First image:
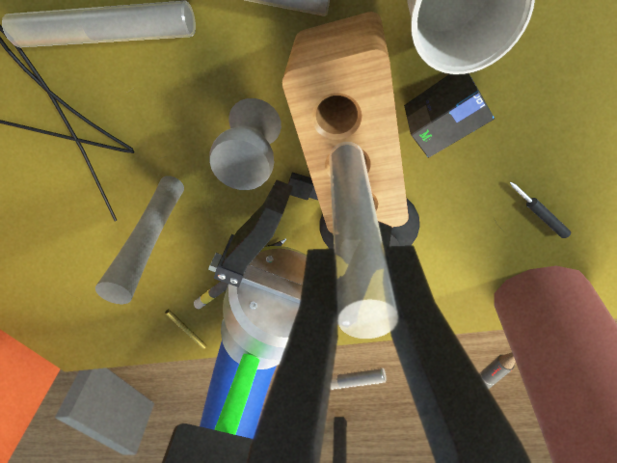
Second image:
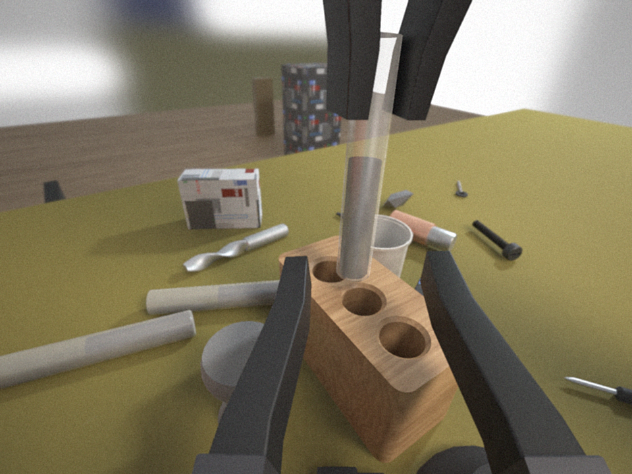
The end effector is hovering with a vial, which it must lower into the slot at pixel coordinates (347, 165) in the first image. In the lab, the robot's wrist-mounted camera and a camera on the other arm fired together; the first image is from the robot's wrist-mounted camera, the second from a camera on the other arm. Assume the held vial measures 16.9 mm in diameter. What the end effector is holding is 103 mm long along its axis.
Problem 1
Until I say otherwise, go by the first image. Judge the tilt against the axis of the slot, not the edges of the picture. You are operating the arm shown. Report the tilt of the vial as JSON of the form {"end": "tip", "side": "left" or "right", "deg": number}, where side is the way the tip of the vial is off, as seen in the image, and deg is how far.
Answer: {"end": "tip", "side": "left", "deg": 4}

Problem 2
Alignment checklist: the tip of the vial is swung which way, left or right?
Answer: left

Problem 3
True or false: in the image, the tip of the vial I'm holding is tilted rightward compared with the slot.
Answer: False

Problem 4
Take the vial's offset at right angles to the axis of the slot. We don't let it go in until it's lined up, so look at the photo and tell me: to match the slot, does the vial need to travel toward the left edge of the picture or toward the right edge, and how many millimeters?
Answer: Toward the right edge, 1 mm

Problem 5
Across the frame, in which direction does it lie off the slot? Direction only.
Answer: left

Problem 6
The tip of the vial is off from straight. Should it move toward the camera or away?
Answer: toward

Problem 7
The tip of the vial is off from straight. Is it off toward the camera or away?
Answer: away

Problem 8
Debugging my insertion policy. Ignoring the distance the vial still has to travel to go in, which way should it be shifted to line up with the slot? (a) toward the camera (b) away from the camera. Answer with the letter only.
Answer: b

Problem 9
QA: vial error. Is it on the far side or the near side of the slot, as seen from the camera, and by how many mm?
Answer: Near side, 10 mm

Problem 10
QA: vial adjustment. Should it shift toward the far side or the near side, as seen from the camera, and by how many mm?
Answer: Far side, 10 mm
